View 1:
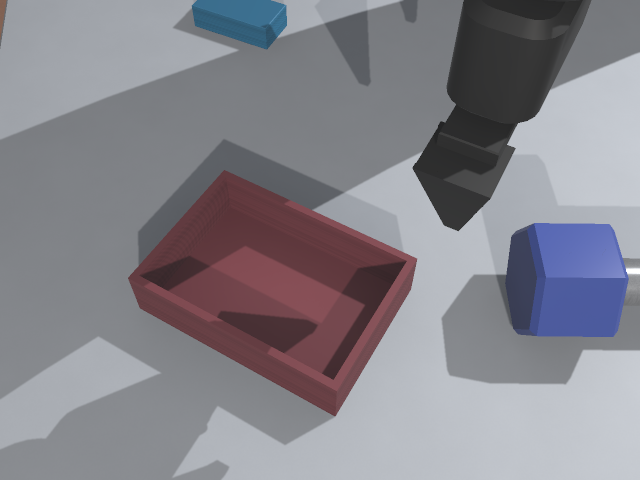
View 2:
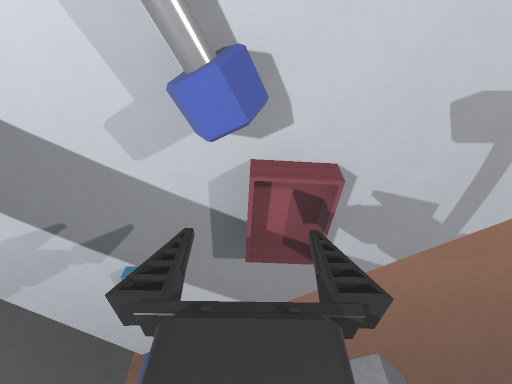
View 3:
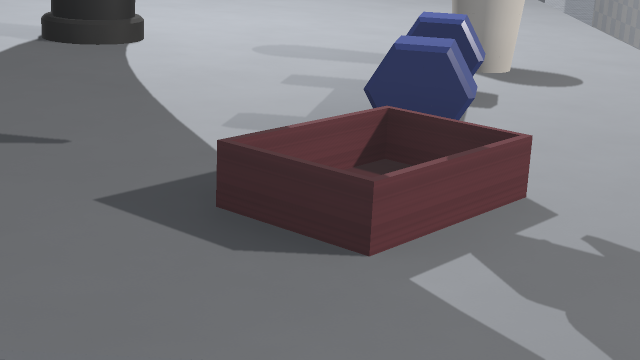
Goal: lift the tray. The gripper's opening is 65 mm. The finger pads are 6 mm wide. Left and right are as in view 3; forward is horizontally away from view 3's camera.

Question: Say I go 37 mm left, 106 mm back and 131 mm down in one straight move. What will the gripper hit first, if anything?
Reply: The tray
